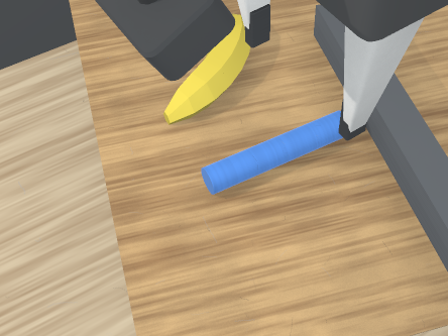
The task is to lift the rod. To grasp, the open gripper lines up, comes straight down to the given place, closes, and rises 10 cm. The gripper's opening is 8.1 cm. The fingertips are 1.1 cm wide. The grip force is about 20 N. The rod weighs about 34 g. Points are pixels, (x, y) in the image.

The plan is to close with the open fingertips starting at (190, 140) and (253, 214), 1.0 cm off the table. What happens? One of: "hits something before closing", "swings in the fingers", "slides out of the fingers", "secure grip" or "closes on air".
secure grip
